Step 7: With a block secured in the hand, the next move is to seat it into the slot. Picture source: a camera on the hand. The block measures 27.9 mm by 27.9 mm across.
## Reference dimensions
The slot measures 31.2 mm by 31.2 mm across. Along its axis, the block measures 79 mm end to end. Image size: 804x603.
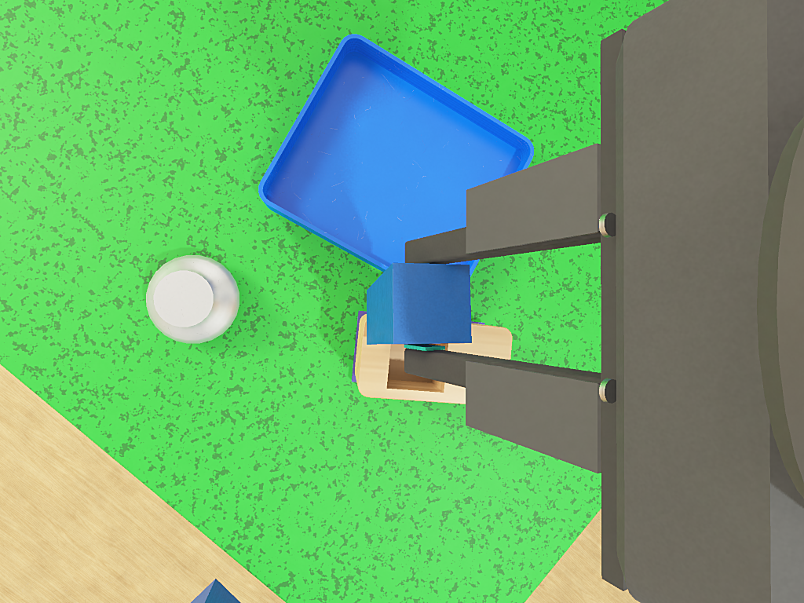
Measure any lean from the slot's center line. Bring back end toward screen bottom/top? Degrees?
Toward screen bottom, 5°
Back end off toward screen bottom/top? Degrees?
Toward screen top, 5°
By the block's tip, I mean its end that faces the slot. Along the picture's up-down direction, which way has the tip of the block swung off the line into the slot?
Downward
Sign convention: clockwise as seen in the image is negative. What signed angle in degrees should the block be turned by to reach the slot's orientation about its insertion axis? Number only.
-5
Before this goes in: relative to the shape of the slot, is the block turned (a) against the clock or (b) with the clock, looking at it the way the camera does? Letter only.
a
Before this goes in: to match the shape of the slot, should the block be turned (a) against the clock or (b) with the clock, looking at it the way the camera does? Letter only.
b
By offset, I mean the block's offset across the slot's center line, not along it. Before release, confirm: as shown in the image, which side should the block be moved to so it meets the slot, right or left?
Right
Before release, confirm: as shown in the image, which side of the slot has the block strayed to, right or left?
Left
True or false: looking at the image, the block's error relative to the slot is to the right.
False
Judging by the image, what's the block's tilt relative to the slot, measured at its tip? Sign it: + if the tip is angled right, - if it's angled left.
-3°
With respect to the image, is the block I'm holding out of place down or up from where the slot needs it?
up
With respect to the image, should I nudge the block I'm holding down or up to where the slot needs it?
down
